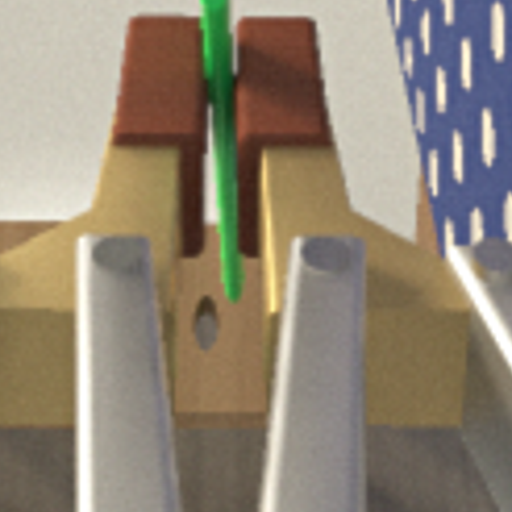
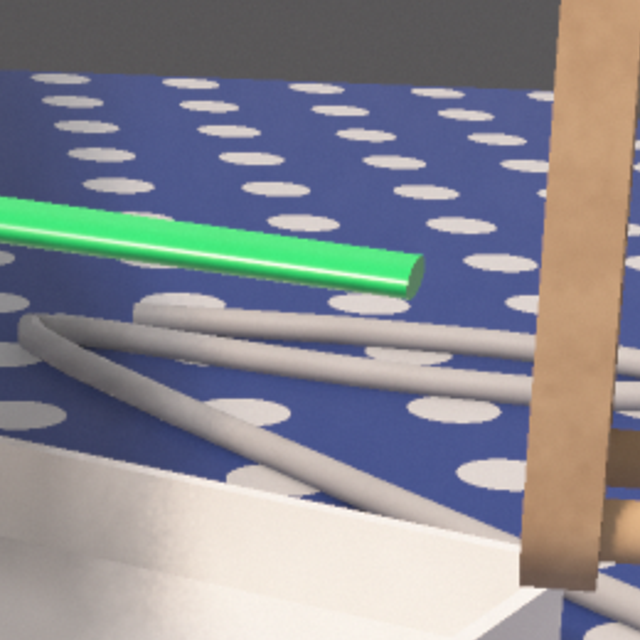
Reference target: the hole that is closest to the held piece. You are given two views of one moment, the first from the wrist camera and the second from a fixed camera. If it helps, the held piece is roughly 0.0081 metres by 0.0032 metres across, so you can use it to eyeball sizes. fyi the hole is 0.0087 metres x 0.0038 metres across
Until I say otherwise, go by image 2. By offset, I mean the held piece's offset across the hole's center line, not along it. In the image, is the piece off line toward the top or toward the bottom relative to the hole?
Toward the bottom
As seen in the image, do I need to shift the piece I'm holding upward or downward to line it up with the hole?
upward
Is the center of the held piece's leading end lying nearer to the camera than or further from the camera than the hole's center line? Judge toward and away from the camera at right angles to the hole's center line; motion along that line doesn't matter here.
nearer
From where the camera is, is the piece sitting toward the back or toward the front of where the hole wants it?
front
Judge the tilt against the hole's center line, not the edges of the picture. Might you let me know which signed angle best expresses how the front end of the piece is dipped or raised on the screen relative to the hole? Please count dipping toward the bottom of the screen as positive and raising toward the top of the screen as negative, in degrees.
+3°
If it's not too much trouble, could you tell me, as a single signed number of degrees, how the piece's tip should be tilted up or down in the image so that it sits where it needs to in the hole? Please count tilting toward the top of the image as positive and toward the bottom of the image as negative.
+3°
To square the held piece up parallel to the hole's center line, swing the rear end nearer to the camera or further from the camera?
nearer
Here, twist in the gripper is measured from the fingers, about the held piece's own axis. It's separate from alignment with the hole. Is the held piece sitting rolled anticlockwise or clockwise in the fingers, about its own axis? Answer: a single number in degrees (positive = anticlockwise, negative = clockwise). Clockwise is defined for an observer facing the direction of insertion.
0
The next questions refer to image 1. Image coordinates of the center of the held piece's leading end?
[234, 275]
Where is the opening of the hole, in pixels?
[206, 322]
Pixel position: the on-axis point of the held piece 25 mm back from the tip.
[228, 196]
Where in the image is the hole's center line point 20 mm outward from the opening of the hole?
[205, 255]
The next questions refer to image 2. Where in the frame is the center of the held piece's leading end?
[415, 277]
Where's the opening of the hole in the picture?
[552, 232]
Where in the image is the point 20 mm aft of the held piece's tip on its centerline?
[166, 242]
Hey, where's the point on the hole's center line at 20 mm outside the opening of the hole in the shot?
[301, 210]
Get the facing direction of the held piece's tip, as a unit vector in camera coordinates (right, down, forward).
[0.99, 0.14, 0.02]
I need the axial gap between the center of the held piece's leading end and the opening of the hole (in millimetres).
10.4 mm
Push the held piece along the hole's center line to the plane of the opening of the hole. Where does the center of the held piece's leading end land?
[547, 288]
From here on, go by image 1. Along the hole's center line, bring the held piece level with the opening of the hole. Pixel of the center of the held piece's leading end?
[233, 309]
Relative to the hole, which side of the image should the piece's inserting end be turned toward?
Left
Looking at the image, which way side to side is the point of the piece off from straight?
Right
